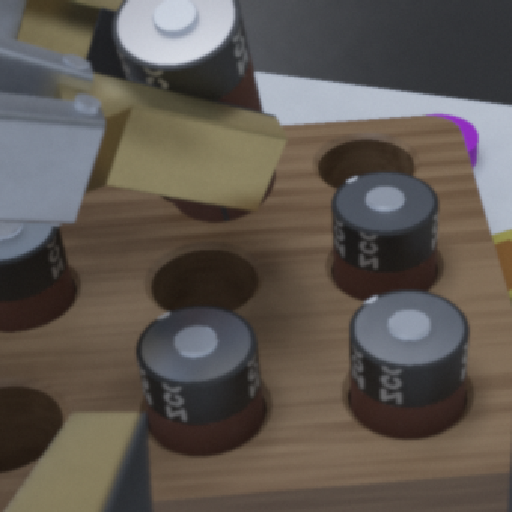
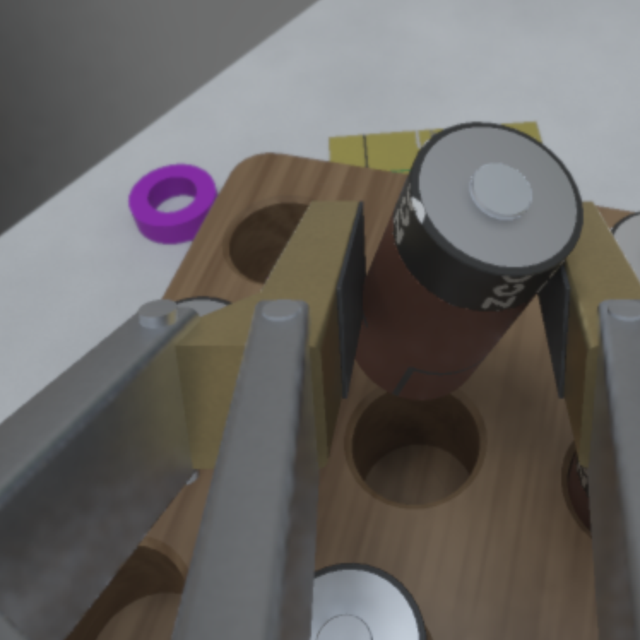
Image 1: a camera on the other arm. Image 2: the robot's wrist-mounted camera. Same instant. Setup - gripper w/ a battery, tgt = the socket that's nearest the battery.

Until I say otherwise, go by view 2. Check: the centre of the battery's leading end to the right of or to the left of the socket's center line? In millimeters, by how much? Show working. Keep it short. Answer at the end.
Tip at [415, 334], socket at [415, 438]
Gap along the axis ≈ 28.5 mm
Pushed straight in, it lands at [418, 407]
Its miss has a component of 3.3 px to the right
Scale that way ≈ 4.7 px/mm
Offset = 3.3 / 4.7 = 0.7 mm
So: right, 0.7 mm
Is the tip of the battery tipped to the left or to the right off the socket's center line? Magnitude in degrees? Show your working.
Tip at [415, 334]
50 mm back along its center line: [499, 193]
If it were straight, that would be at [409, 144]
The difference has a component of 86.8 px to the right
At about 6.97 px/mm, that's 86.8 / 6.97 = 12.5 mm
Its back end leans asin(12.5 / 50) = 14° that way, so its tip points to the left
So: left, 14°
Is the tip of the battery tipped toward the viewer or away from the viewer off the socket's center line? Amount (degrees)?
away, 10°
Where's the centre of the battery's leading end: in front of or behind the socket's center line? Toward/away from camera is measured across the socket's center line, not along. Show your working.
View 2: tip at [415, 334], socket at [415, 438]
View 1: tip at [221, 178], socket at [203, 278]
Let g be the gap along the axis, d the offset away from view 2's camera, and s the offset to the right in view 2
s ≈ 0.7 mm
In view 2 it looks 19.1 mm out along the axis: 0.44 g + 0.9 d = 19.1
In view 1 it looks 22.6 mm out along the axis: 0.78 g + 0.12 d - 0.62 s = 22.6
Solving: g = 28.4 mm, d = 7.3 mm
So: behind
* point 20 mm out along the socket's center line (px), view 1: [195, 213]
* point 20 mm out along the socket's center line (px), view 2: [414, 391]
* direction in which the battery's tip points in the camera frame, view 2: [-0.28, 0.52, 0.81]
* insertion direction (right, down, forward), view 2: [-0.02, 0.66, 0.75]
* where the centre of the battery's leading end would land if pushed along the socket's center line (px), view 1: [232, 273]
